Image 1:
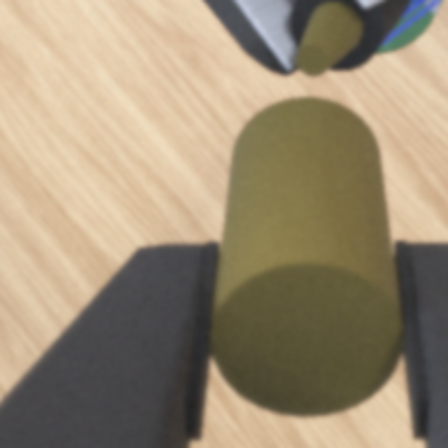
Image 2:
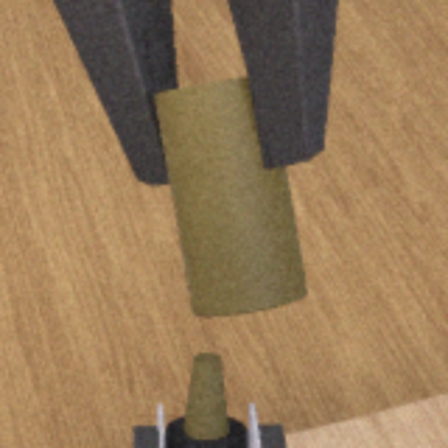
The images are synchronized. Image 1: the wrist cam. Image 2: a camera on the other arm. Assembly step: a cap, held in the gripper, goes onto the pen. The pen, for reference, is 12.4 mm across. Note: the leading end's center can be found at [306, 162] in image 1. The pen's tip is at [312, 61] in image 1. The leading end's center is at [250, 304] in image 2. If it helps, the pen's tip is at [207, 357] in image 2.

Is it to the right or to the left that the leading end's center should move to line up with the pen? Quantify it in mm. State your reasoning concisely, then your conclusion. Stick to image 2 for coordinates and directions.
Leading end at [250, 304], pen at [207, 357]
Gap along the axis ≈ 4.8 mm
Pushed straight on, it lands at [249, 337]
Its miss has a component of 41.9 px to the right
Scale that way ≈ 7.42 px/mm
Offset = 41.9 / 7.42 = 5.6 mm
So: left, 5.6 mm

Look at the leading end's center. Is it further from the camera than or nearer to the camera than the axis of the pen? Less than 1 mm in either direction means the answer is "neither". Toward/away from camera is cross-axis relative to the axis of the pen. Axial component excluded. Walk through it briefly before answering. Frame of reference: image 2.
Image 2: leading end at [250, 304], pen at [207, 357]
Image 1: leading end at [306, 162], pen at [312, 61]
Let g be the gap along the axis, d the offset away from image 2's camera, and s the offset to the right in image 2
s ≈ 5.6 mm
In image 2 it looks 7.4 mm out along the axis: 0.93 g + 0.37 d - 0.01 s = 7.4
In image 1 it looks 5.8 mm across the axis (right is positive): 0.95 d - 0.32 s = 5.8
Solving: g = 4.8 mm, d = 8.0 mm
So: further

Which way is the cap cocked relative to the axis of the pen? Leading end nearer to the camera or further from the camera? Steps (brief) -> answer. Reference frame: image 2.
If it were straight, the cap would be seen about 71° from end-on
It's seen about 82° from end-on
Its back end leans 82 - 71 = 11° further from the camera, so its leading end points nearer to the camera
So: nearer

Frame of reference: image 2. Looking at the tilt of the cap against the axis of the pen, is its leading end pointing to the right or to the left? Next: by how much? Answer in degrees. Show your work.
Leading end at [250, 304]
30 mm back along its center line: [213, 90]
If it were straight, that would be at [254, 89]
The difference has a component of 40.9 px to the left
At about 7.41 px/mm, that's 40.9 / 7.41 = 5.5 mm
Its back end leans asin(5.5 / 30) = 11° that way, so its leading end points to the right
So: right, 11 degrees
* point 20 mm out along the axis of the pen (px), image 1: [256, 140]
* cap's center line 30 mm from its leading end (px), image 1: [307, 337]
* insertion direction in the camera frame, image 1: [0.25, -0.42, 0.87]
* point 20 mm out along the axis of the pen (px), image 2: [209, 212]
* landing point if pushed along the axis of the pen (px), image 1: [317, 143]

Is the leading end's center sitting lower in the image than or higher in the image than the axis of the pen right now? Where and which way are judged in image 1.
lower

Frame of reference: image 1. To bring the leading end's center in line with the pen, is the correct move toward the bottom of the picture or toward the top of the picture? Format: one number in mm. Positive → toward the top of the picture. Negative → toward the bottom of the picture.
9.8
